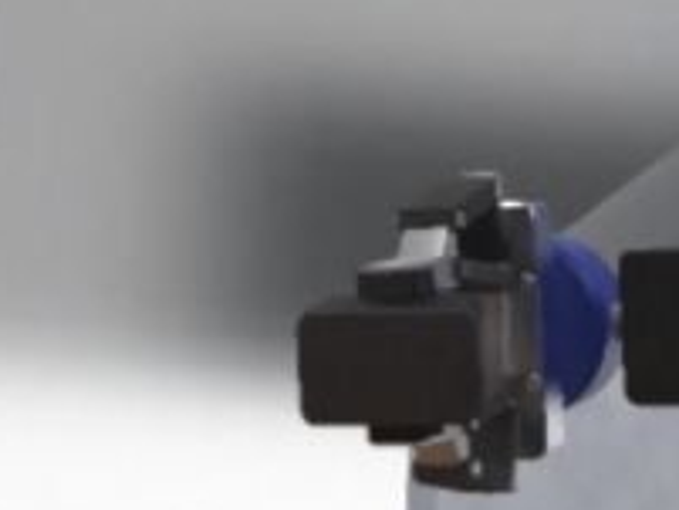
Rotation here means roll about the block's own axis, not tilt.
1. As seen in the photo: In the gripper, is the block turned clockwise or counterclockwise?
clockwise
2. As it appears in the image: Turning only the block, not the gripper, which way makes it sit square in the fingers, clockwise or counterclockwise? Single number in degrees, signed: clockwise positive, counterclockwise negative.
-2.0
